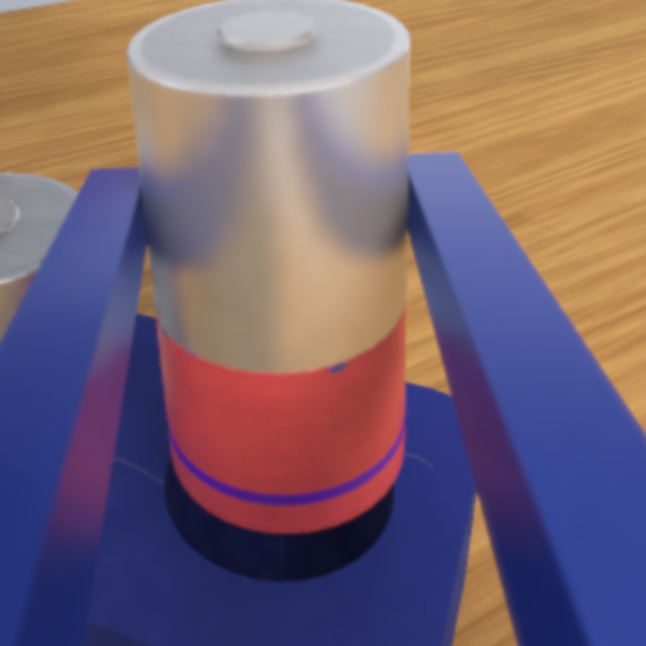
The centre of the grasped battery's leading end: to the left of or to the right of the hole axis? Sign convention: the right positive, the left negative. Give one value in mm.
+1

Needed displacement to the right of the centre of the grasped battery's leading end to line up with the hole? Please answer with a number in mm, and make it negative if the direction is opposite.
-1

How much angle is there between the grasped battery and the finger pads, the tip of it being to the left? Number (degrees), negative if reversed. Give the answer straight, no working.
0

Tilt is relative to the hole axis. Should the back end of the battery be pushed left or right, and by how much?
Right, 3°

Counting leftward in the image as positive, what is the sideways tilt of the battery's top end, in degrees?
3°

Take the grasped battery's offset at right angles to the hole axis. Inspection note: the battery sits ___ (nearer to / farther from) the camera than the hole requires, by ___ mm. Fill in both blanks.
Nearer to, 1 mm

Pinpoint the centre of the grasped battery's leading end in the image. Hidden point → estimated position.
(287, 439)

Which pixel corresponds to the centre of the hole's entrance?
(278, 480)

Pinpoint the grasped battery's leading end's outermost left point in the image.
(172, 439)

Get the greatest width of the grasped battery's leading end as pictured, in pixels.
232 px

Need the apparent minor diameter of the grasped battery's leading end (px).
172 px

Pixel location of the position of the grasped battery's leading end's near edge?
(285, 535)

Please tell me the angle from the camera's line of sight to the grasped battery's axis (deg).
46 degrees

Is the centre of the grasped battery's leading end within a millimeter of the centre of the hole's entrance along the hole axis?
no

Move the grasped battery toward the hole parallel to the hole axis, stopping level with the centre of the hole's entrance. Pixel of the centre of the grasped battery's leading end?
(285, 486)

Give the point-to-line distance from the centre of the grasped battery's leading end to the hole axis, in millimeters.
2 mm
